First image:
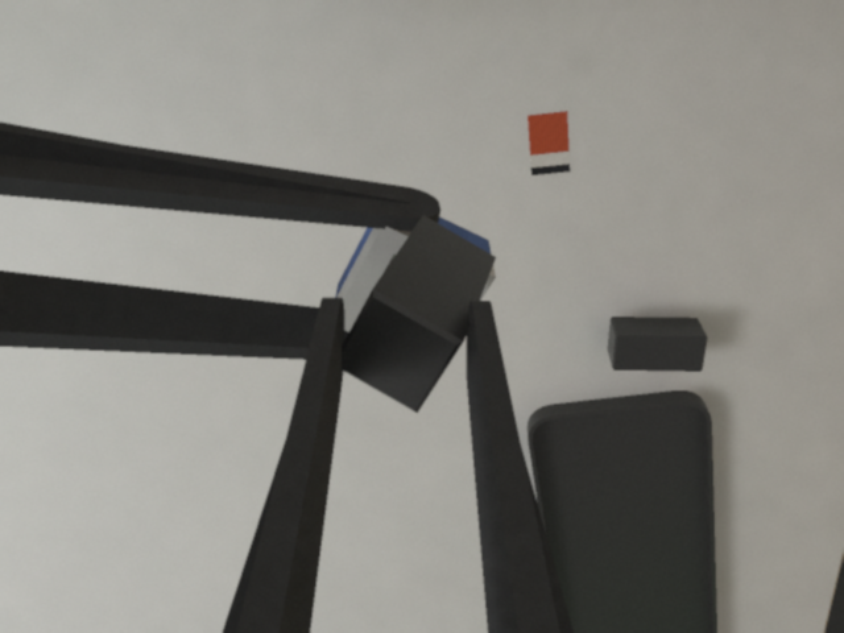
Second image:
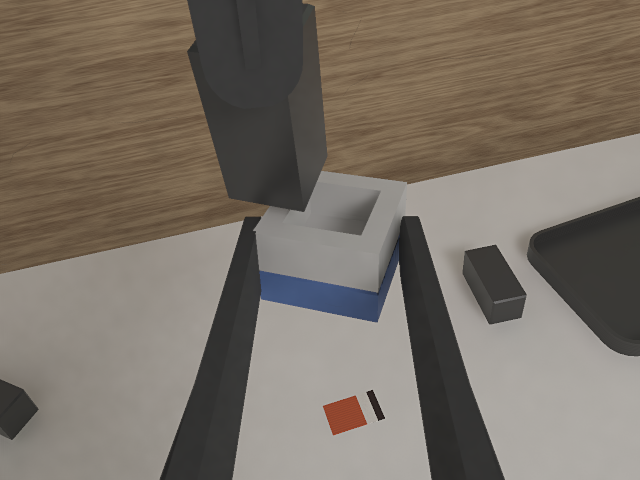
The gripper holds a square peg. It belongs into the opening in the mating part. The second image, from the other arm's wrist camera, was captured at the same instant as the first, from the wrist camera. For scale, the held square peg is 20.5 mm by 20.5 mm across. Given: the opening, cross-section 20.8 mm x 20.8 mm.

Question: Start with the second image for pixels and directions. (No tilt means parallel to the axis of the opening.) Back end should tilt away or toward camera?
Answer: away
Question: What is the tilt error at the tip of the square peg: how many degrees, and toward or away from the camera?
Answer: 14° away from the camera
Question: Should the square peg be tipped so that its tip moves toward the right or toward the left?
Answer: Its tip should move toward the left.
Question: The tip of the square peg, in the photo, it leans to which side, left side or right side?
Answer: right
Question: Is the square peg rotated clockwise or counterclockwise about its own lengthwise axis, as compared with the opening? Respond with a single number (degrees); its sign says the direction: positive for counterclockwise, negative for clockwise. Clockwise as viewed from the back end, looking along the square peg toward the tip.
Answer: 1
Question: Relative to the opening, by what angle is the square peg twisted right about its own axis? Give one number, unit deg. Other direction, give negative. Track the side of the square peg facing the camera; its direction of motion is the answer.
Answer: 1
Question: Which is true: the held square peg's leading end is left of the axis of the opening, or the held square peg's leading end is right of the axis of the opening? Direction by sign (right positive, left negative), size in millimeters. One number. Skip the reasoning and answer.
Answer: -13.6
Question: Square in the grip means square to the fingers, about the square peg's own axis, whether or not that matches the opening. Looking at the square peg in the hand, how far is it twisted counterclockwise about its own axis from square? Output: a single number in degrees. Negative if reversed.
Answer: -26
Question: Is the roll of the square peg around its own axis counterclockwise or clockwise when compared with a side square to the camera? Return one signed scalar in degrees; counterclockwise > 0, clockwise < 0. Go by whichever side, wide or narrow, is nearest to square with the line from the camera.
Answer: -27
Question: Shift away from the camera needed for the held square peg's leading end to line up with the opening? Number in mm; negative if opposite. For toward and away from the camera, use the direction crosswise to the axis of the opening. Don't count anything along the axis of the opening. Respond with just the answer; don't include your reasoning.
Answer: -6.2
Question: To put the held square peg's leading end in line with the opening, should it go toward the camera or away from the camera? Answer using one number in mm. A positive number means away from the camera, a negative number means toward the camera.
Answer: -6.2
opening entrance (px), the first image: (411, 301)
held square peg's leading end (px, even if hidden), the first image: (441, 267)
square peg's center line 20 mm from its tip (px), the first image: (423, 301)
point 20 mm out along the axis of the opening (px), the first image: (411, 342)
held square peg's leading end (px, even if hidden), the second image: (279, 179)
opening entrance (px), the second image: (333, 206)
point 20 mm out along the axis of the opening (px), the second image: (330, 138)
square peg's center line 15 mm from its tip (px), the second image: (272, 136)
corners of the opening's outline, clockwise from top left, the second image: (308, 180), (381, 190), (361, 235), (282, 222)
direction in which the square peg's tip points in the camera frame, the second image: [0.07, 0.62, 0.78]
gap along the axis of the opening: 5.5 mm
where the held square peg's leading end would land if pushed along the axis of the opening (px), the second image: (281, 196)
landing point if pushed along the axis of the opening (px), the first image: (440, 257)
